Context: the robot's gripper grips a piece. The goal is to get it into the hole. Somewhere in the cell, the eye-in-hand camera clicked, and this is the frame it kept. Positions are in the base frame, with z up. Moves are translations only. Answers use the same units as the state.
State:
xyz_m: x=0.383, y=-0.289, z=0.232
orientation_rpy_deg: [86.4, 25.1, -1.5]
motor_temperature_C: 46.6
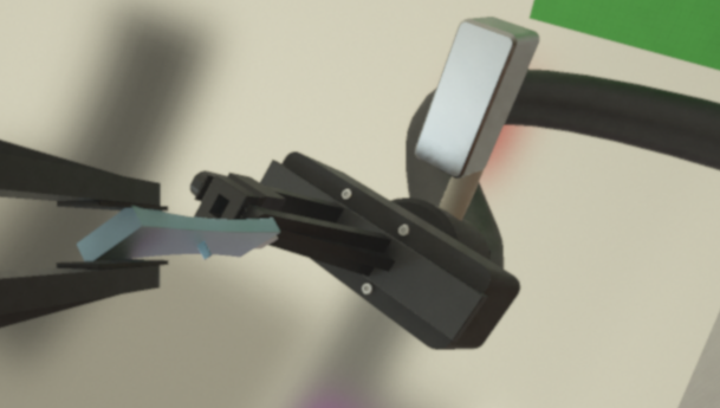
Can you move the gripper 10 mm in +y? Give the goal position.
x=0.383, y=-0.279, z=0.232
